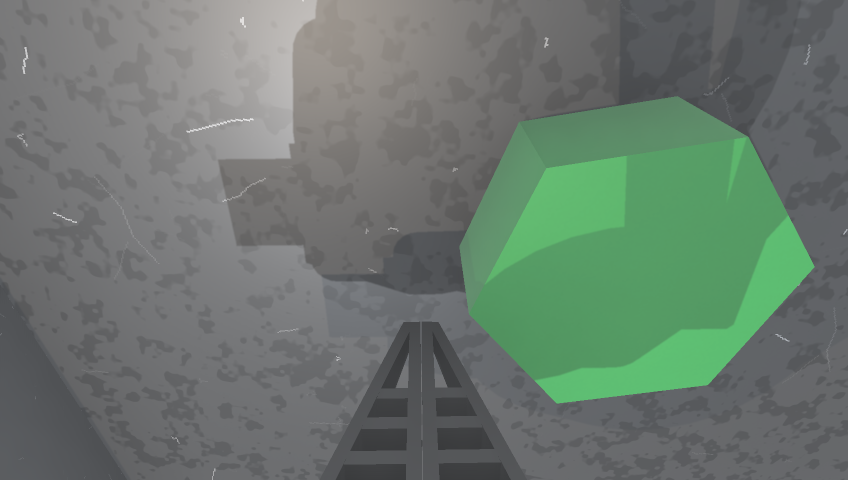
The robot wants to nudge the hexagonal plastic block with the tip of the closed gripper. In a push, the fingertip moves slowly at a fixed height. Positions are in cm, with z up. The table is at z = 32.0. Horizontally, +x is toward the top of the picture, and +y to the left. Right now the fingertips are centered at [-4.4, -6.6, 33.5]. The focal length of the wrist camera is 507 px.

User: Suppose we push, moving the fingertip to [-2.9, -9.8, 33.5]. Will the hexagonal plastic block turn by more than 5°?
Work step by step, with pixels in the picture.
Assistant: The push goes from [420, 329] to [549, 282].
In the picture, it goes mostly right.
The center of mass is at [614, 255].
The push's line passes through the center of mass.
Pushing right, through the center of mass, slides it with almost no turn.
Answer: No.

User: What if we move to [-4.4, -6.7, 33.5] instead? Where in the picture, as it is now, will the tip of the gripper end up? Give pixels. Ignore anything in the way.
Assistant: [423, 329]

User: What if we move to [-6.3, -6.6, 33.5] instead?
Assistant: [421, 383]

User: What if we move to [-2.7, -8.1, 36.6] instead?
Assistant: [497, 365]
